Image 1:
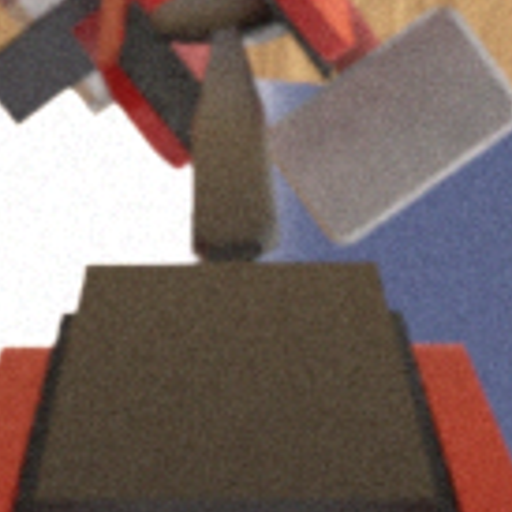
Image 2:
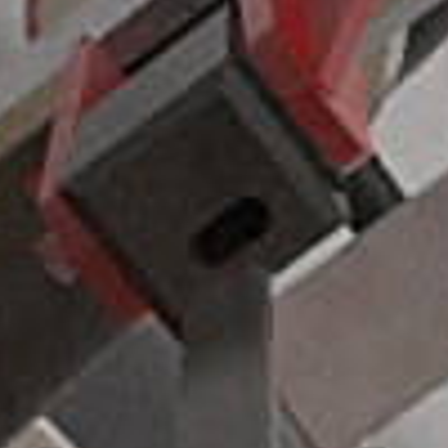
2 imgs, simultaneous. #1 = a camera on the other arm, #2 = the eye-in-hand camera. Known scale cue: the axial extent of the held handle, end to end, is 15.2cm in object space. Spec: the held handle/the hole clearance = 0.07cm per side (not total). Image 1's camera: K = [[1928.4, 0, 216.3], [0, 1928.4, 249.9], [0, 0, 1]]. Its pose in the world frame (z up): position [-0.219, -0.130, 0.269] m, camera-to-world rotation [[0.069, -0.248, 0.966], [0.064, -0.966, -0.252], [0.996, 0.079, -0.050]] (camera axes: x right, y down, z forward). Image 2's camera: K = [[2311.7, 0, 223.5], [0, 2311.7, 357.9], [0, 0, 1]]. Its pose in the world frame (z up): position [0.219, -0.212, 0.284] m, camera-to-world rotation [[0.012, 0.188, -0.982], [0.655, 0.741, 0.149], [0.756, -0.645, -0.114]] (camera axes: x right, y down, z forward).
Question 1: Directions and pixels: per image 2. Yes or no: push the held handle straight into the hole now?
No. Turn the held handle 9.4 deg counterclockwise, as seen from its tail end. Then push it straight in.

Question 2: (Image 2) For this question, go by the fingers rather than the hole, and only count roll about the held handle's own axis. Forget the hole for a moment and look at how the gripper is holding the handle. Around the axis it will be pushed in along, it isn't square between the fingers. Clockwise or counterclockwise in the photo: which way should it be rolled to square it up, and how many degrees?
clockwise, 27.9 degrees

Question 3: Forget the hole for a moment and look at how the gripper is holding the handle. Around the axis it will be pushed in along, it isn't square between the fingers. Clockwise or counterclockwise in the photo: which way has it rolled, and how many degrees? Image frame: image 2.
counterclockwise, 27.9 degrees

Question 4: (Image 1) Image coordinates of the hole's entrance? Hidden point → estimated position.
[240, 338]

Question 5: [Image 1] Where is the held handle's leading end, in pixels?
[235, 253]

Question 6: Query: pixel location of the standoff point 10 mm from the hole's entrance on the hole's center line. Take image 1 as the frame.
[239, 301]

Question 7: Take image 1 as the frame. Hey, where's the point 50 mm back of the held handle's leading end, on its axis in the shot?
[230, 131]

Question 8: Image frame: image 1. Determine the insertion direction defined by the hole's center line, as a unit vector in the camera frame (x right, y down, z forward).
[0.00, 0.31, -0.95]

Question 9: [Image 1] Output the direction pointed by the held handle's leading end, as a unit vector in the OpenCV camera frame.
[0.00, 0.31, -0.95]

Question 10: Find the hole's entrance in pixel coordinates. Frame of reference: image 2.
[230, 232]

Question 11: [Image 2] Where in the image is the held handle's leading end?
[229, 285]

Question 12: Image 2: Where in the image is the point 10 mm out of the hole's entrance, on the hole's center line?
[230, 252]

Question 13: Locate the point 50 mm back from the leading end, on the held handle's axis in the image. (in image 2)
[225, 426]

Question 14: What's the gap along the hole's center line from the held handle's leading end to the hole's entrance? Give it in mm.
24.1 mm

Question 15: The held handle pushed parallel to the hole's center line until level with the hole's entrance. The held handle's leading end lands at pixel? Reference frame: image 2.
[229, 235]

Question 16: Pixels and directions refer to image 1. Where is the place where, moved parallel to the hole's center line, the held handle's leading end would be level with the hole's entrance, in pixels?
[237, 336]

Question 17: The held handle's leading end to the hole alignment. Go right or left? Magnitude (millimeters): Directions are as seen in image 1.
right, 0.2 mm
